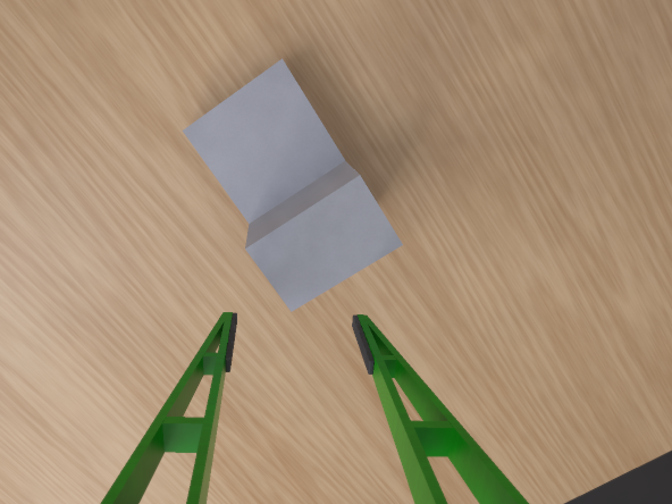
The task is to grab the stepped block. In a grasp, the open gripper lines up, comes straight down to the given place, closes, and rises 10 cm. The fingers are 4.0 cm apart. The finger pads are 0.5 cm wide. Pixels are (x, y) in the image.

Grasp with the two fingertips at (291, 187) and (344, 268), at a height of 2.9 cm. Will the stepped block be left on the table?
No.
